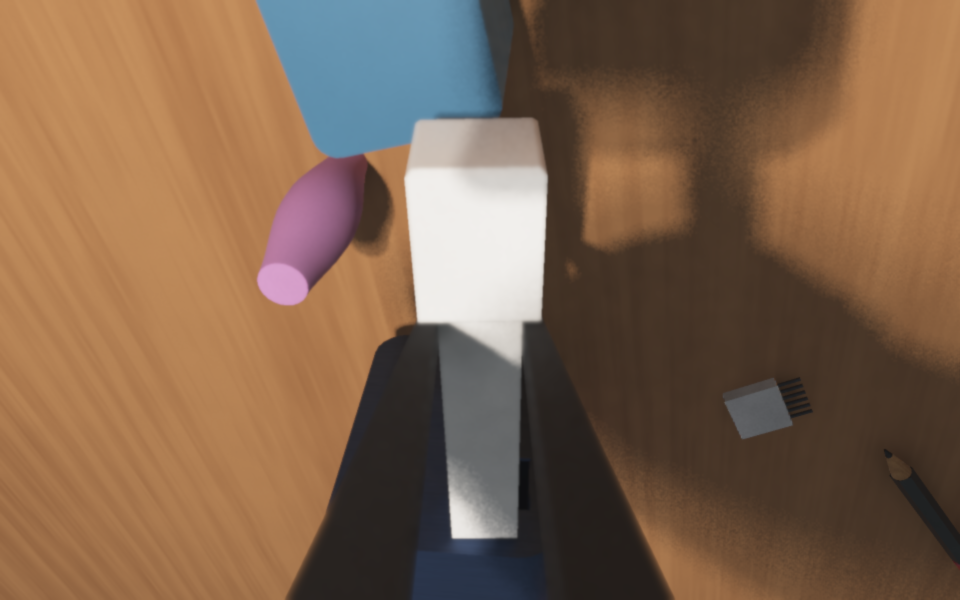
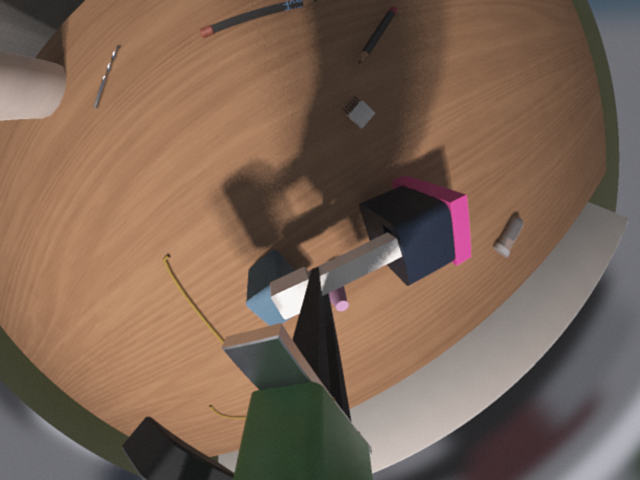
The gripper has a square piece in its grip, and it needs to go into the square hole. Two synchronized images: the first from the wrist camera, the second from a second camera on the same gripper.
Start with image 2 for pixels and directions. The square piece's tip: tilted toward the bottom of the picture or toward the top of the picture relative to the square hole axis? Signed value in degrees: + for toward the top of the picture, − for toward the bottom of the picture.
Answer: 1.4
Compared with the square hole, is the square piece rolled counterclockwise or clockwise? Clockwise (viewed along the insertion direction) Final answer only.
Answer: Counterclockwise
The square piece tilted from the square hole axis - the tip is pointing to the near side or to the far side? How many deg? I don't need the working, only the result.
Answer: 0.2 deg to the near side
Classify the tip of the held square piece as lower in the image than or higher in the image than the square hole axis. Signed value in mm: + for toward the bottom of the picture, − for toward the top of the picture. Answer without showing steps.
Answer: 7.8
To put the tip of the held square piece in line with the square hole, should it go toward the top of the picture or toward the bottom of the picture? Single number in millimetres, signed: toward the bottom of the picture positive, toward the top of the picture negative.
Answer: -7.8
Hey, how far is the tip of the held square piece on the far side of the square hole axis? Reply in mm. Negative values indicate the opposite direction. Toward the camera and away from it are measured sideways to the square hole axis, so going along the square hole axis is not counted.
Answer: -6.7
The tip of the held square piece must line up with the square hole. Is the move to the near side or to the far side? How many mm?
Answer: 6.7 mm to the far side
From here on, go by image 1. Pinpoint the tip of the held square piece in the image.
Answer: (484, 510)
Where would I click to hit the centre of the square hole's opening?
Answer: (498, 481)
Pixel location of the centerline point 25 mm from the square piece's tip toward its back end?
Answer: (483, 444)
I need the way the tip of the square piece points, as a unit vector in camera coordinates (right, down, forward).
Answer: [0.02, 0.80, 0.59]
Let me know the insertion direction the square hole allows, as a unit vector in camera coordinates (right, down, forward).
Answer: [-0.01, 0.81, 0.59]
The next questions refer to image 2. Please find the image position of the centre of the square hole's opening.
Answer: (388, 236)
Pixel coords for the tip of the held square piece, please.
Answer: (394, 244)
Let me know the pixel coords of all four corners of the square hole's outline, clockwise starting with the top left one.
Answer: (381, 224), (390, 230), (395, 248), (386, 240)
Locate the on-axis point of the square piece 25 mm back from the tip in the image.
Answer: (366, 258)
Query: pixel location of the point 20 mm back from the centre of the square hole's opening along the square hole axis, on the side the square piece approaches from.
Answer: (366, 246)
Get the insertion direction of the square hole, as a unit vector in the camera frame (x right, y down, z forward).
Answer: [0.91, -0.40, 0.05]
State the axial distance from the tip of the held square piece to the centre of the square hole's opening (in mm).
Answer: 0.4
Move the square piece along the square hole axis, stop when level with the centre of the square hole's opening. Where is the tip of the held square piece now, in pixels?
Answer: (394, 243)
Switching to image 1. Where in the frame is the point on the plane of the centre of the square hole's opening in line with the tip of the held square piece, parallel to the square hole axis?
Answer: (484, 511)
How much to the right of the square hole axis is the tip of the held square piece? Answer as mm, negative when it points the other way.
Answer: -3.5
